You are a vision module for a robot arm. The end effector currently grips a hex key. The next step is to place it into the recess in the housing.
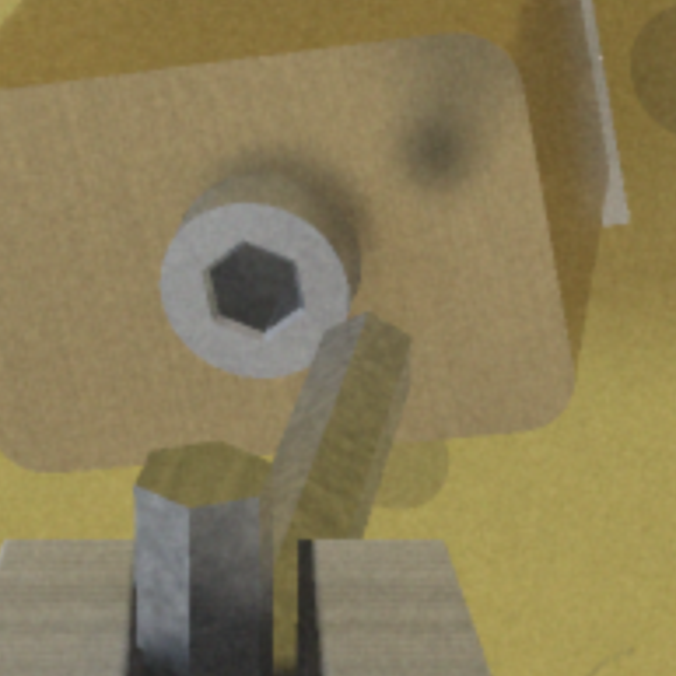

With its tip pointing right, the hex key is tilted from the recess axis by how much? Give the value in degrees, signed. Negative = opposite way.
1
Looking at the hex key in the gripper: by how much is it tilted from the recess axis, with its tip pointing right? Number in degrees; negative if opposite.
1
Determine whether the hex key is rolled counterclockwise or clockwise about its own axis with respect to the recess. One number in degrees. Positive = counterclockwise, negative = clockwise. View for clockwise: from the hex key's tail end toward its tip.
-11
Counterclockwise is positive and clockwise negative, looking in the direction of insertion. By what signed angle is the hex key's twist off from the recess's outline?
-11°
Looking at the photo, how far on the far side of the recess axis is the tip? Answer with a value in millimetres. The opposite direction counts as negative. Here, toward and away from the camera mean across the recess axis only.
-4.3
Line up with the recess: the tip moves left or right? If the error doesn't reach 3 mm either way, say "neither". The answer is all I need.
left
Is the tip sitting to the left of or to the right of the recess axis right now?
right
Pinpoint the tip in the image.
[369, 354]
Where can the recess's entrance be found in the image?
[253, 291]
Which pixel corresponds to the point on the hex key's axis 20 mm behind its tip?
[308, 524]
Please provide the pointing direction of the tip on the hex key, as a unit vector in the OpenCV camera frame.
[0.20, -0.32, 0.93]
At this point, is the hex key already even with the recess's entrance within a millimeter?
no
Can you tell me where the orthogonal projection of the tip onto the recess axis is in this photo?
[220, 366]
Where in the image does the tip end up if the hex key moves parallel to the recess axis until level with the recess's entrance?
[394, 278]
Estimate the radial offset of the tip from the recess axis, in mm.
8.8
